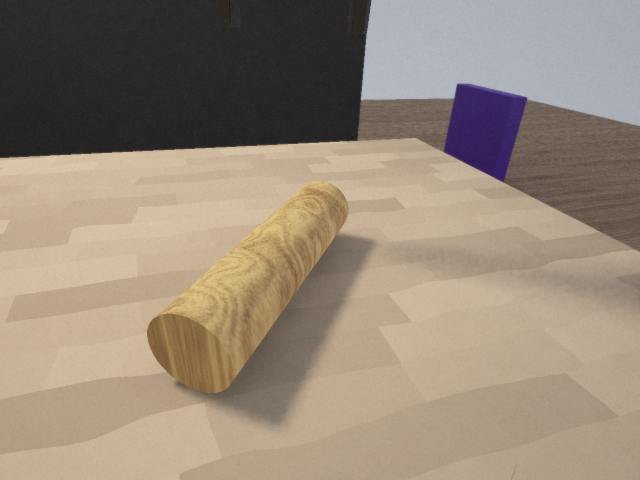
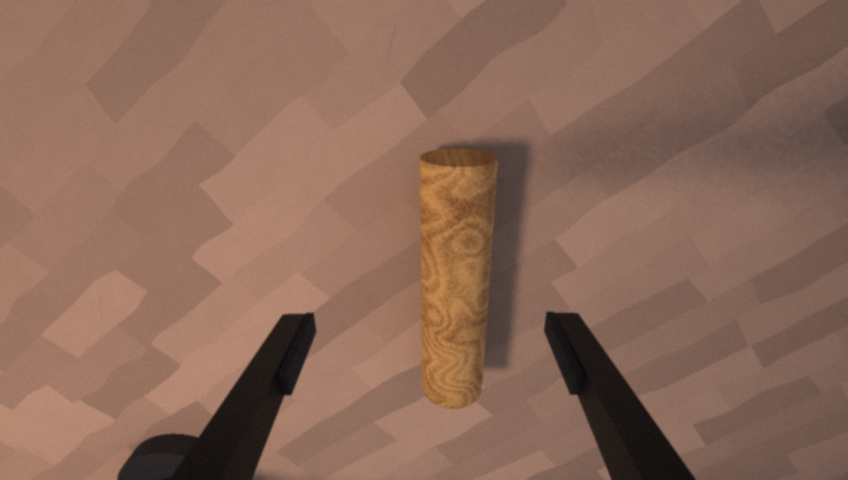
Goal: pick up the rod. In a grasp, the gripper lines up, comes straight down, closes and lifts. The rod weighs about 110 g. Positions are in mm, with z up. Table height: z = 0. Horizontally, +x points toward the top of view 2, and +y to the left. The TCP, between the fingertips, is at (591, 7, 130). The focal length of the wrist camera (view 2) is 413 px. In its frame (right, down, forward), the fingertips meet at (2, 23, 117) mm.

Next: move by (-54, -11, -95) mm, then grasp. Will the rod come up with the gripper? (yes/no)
no

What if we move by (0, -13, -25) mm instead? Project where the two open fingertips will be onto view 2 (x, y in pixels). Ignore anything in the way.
(371, 278) and (564, 277)

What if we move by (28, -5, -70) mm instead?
(362, 162) and (521, 160)

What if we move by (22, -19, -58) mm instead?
(395, 185) and (563, 184)

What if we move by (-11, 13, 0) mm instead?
(277, 352) and (497, 351)
